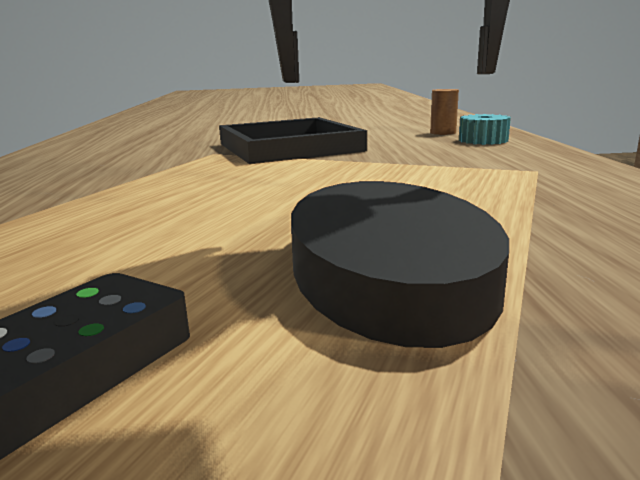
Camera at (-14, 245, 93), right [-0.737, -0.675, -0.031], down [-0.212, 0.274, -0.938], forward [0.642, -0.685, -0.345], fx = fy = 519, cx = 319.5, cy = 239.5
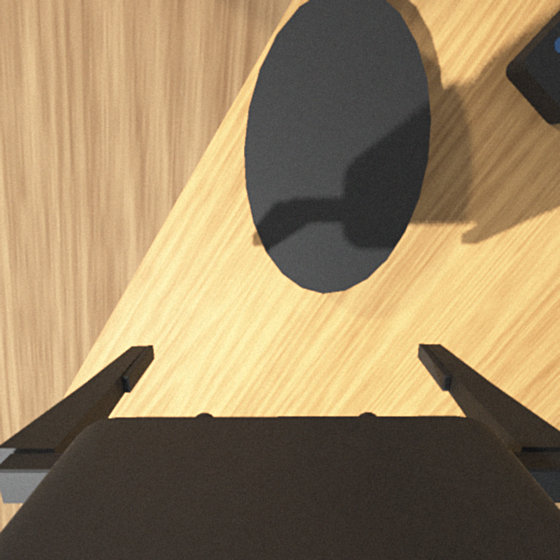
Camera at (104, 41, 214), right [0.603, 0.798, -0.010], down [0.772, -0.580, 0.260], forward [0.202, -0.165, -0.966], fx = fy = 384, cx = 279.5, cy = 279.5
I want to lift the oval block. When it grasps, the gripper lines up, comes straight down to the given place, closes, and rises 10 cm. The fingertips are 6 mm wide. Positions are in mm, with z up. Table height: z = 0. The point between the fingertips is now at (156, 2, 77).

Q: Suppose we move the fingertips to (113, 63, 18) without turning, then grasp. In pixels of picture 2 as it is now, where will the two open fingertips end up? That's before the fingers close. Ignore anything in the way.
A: (228, 164) and (437, 162)

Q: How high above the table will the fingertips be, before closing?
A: 18 mm

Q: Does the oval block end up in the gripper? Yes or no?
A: Yes

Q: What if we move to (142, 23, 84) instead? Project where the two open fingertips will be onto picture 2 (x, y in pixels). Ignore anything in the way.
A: (164, 297) and (453, 295)

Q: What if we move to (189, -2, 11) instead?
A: (224, 347) and (402, 346)

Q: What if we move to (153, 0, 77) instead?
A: (145, 349) and (408, 347)

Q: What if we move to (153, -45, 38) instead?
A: (106, 362) and (307, 361)

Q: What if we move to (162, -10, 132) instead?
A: (66, 486) and (462, 486)

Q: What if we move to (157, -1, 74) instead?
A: (153, 352) and (409, 351)

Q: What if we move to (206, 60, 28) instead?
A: (333, 317) and (533, 316)
